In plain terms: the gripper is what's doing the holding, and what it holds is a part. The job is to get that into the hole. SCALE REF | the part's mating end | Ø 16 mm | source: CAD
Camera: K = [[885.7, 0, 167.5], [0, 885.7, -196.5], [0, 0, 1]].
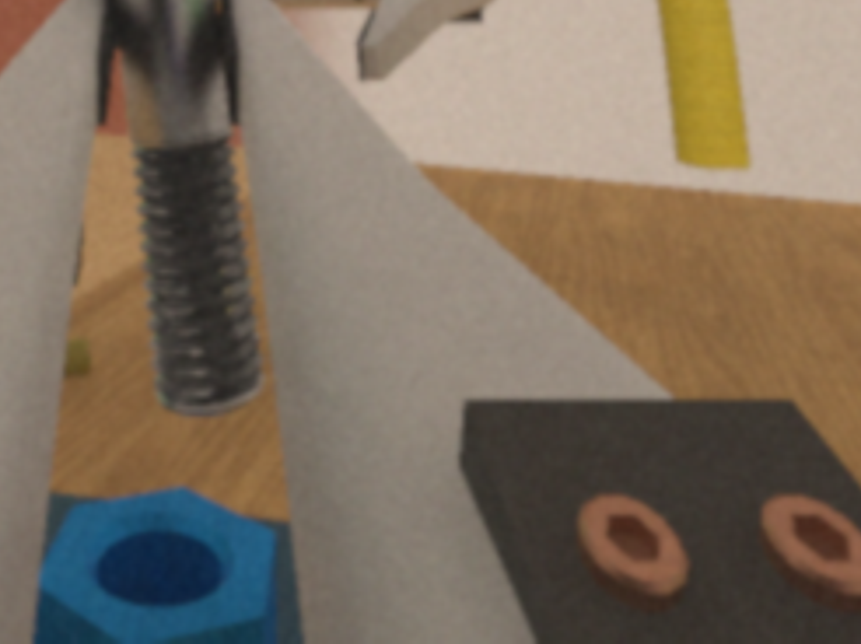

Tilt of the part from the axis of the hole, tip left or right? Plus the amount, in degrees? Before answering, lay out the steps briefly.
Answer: Tip at (210, 391)
50 mm back along its center line: (168, 28)
If it were straight, that would be at (210, 26)
The difference has a component of 41.4 px left
At about 6.57 px/mm, that's 41.4 / 6.57 = 6.3 mm
Its upper end leans asin(6.3 / 50) = 7° that way, so its tip points right
Final answer: right, 7 deg

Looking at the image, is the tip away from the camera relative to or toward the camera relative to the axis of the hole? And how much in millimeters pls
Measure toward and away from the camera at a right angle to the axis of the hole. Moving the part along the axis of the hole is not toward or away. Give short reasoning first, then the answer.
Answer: Tip at (210, 391), hole at (159, 555)
Gap along the axis ≈ 17.6 mm
Pushed straight in, it lands at (210, 533)
Its miss has a component of 23.2 px away from the camera
Scale that way ≈ 4.65 px/mm
Offset = 23.2 / 4.65 = 5.0 mm
Final answer: away, 5.0 mm

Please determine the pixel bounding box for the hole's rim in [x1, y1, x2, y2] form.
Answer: [96, 518, 222, 599]
